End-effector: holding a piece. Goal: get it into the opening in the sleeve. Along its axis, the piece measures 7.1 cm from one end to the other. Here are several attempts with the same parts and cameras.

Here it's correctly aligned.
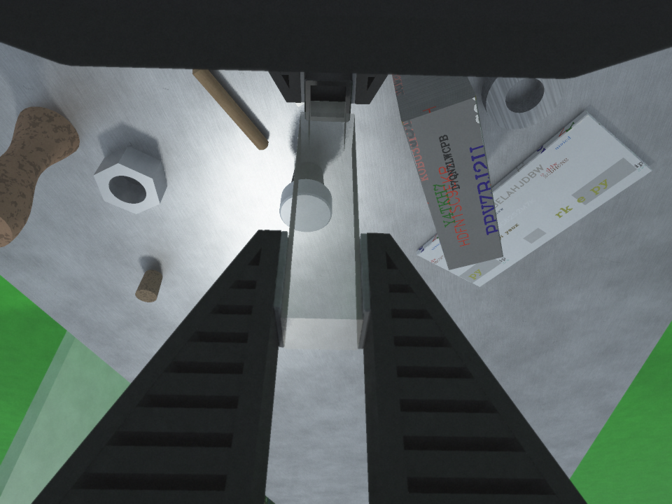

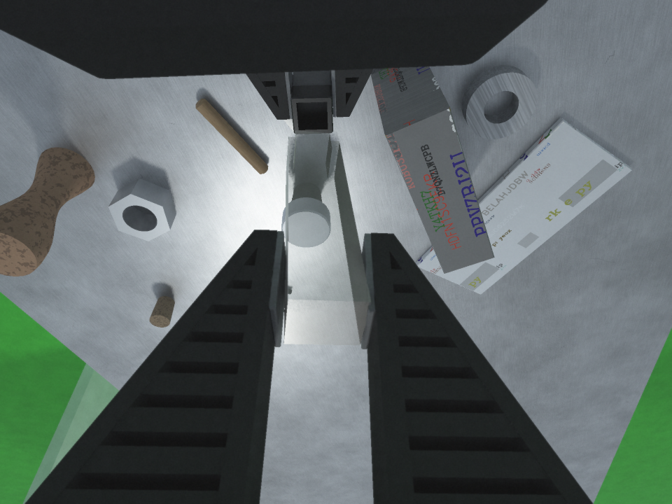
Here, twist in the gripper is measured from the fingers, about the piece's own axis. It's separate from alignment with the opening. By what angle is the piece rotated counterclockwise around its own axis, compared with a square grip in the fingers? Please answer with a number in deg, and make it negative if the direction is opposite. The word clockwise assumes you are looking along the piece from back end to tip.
-5
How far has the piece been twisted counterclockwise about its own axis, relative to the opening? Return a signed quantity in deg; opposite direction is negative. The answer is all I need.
-9
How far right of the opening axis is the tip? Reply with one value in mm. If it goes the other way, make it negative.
-0.3
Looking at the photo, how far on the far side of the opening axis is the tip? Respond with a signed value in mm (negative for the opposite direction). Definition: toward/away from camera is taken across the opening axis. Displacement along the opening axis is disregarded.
-2.8
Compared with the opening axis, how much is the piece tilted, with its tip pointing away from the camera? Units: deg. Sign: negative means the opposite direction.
7
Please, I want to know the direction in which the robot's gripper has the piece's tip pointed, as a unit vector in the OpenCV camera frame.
[-0.08, -0.64, 0.76]
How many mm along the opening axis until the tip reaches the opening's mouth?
22.8 mm

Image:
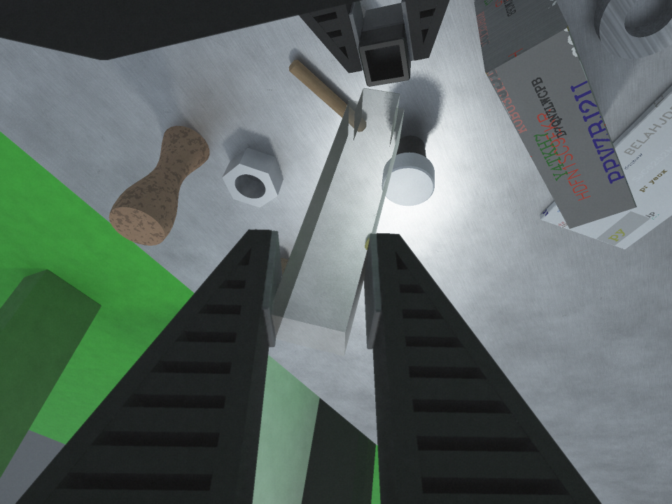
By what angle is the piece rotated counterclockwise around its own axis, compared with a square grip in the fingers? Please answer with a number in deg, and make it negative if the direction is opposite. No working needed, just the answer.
2
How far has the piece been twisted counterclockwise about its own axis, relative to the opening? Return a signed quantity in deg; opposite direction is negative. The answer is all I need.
-15
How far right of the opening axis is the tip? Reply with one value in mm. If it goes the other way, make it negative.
0.1
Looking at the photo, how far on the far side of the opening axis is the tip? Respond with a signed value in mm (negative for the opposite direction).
-0.1
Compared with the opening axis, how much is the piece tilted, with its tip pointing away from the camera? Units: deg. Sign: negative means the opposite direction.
-3
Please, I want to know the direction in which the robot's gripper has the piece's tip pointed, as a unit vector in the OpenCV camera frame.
[0.25, -0.81, 0.53]
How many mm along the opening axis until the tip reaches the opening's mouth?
21.6 mm

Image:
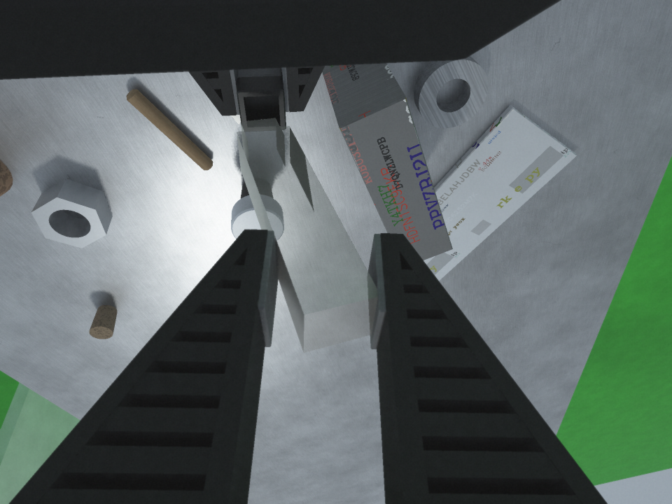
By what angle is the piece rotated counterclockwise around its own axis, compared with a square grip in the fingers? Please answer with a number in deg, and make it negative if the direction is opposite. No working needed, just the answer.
-2
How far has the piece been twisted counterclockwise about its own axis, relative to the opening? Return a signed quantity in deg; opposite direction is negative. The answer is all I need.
-3
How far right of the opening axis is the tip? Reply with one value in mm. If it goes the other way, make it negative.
-1.4
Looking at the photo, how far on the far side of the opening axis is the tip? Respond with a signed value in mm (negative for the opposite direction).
0.7
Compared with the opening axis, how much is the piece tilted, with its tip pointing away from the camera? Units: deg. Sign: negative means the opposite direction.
4
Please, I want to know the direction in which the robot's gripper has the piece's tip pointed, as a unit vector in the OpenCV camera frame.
[-0.33, -0.68, 0.65]
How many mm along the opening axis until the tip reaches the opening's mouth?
11.4 mm

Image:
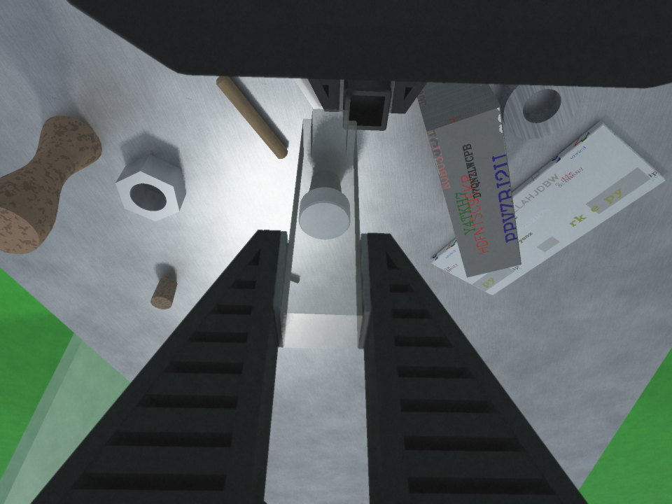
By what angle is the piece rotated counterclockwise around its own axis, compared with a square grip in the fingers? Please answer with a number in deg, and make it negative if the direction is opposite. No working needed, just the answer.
0
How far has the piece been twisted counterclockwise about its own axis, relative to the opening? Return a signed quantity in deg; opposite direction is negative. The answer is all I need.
0
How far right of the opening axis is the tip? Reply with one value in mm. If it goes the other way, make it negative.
-11.1
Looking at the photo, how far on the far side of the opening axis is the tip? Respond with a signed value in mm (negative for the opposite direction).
-1.6
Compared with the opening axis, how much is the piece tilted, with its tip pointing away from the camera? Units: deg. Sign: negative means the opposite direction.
2
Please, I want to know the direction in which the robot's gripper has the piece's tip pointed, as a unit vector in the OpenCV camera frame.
[0.01, -0.74, 0.67]
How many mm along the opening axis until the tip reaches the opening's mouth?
8.8 mm

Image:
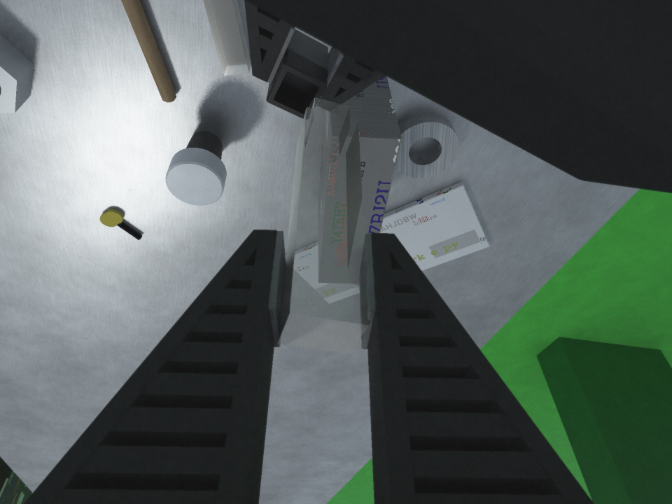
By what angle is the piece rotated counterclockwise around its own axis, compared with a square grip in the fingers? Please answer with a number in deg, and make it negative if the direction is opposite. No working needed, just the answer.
-14
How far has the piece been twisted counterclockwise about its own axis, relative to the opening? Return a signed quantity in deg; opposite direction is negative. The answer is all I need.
13
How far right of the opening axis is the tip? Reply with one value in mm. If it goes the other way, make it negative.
9.6
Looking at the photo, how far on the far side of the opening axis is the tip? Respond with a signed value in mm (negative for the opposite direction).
1.4
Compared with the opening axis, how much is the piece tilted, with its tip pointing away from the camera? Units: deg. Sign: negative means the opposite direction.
0
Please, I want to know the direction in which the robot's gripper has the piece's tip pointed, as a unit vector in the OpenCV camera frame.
[0.00, -0.78, 0.63]
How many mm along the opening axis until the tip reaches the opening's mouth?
7.8 mm

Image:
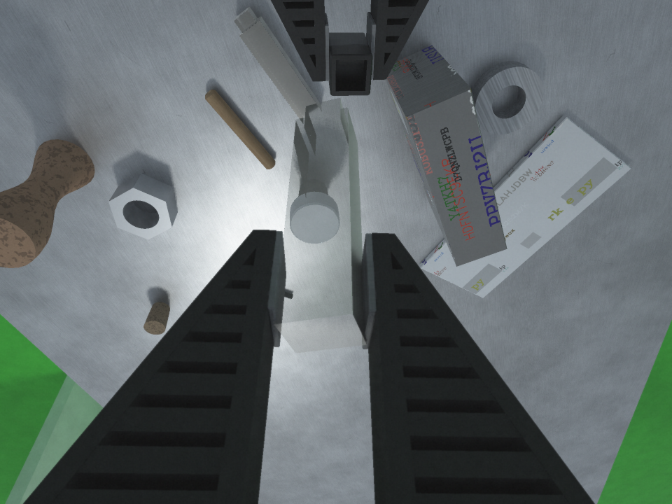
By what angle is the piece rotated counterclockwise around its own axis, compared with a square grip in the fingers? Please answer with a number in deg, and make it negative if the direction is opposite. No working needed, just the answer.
17
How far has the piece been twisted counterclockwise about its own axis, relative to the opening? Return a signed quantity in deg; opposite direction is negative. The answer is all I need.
16
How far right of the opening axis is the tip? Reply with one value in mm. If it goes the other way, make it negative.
-9.2
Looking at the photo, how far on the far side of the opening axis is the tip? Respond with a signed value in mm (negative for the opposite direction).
-1.7
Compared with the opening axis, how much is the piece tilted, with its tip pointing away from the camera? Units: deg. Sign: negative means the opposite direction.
-7
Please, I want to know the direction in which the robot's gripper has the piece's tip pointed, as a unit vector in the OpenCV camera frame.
[0.00, -0.78, 0.63]
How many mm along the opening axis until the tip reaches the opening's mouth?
29.6 mm

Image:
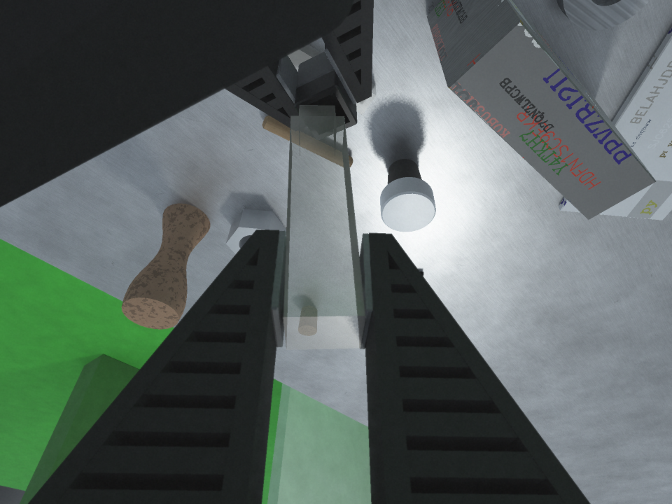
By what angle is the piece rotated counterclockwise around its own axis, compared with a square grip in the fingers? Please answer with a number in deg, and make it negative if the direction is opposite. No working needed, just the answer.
0
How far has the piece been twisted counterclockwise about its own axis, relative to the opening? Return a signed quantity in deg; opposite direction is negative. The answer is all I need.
-29
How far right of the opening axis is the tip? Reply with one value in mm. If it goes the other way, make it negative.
-2.7
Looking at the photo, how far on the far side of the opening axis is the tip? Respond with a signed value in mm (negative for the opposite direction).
1.5
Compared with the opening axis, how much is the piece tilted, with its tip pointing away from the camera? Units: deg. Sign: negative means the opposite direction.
2
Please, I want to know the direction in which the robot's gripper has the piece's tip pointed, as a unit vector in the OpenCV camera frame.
[-0.05, -0.76, 0.65]
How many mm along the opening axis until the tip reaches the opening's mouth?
0.5 mm
